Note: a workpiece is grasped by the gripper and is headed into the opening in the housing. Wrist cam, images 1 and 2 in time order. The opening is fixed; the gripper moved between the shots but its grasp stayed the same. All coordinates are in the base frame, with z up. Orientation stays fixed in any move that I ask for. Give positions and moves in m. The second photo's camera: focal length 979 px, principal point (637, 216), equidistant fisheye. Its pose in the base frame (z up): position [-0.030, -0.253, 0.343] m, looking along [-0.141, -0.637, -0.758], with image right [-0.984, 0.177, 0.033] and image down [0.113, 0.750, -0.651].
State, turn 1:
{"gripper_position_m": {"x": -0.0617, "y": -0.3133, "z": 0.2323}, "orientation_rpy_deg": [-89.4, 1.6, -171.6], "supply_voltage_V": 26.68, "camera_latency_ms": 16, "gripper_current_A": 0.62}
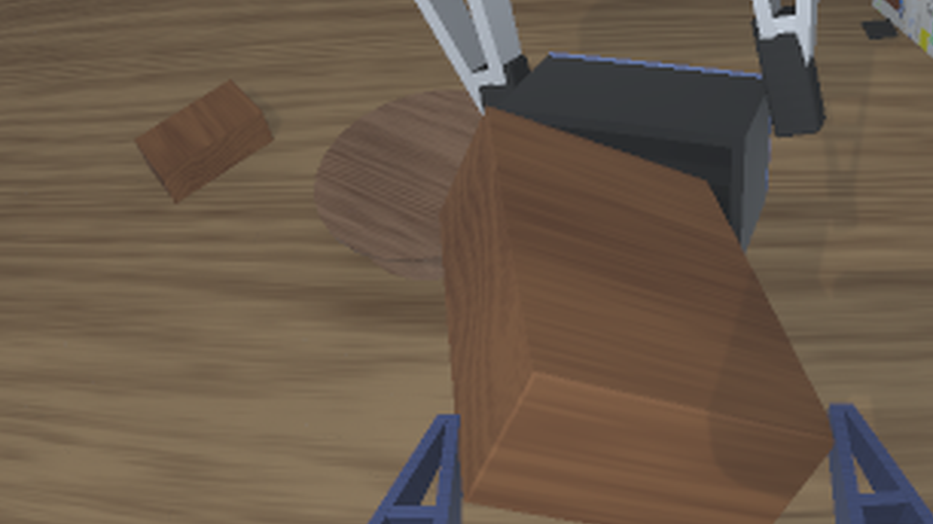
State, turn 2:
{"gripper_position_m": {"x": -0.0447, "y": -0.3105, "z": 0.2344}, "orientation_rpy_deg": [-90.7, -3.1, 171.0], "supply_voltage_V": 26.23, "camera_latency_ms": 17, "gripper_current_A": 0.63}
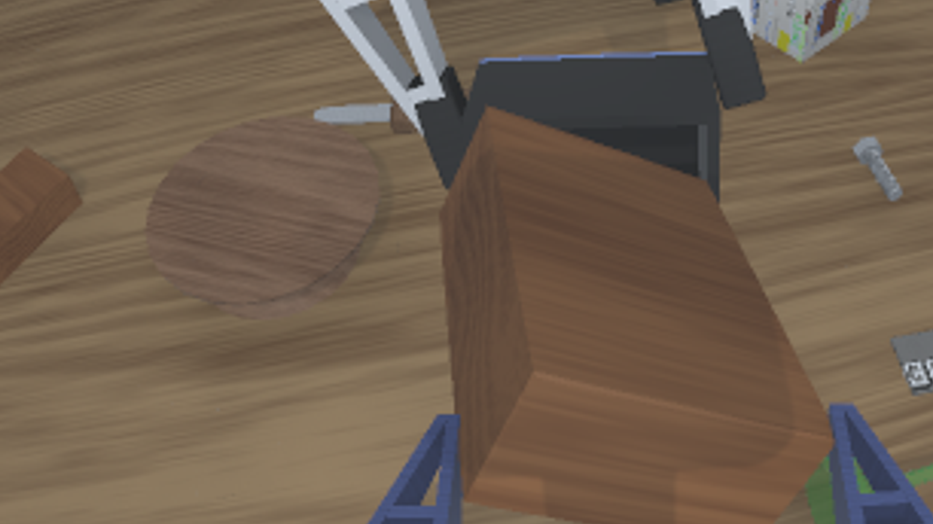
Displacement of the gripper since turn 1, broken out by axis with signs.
{"x": 0.0170, "y": 0.0028, "z": 0.0021}
